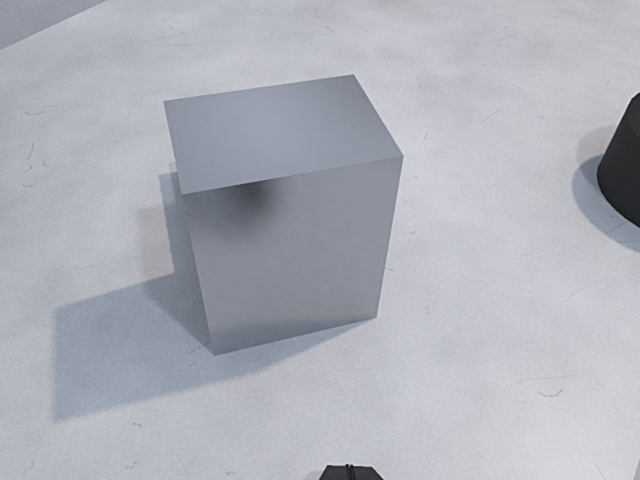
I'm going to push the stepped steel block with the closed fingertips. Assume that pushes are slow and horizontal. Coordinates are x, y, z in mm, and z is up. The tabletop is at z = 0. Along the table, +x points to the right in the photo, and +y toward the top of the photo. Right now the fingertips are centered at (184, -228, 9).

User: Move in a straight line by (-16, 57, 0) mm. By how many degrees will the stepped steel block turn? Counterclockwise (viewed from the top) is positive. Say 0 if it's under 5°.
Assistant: 0
